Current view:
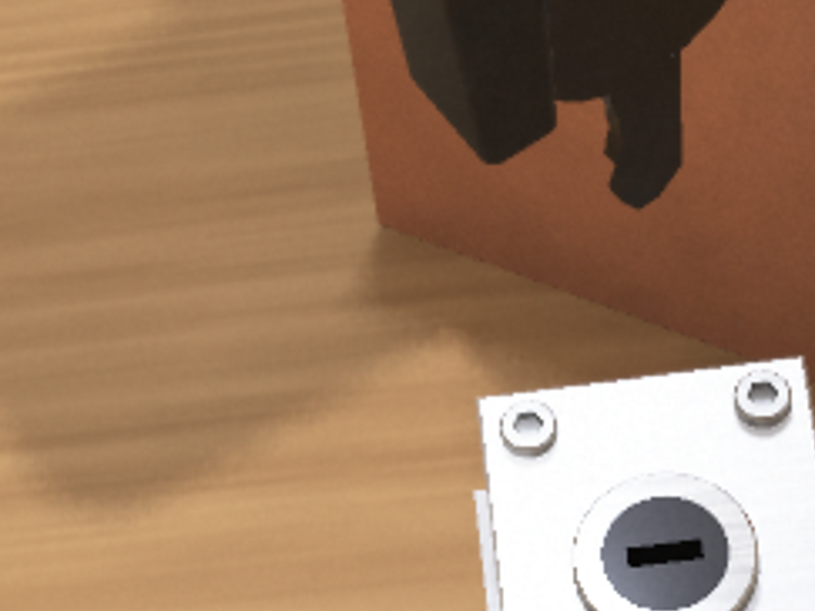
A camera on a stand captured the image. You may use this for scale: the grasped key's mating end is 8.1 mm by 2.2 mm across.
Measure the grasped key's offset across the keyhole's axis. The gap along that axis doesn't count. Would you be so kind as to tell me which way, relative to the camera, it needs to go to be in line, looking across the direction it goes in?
Toward the camera

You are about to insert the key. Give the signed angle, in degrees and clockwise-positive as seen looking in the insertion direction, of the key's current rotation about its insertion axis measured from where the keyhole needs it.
-29.0°

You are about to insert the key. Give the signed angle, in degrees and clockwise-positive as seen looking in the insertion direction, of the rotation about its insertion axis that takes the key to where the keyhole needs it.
+29.0°
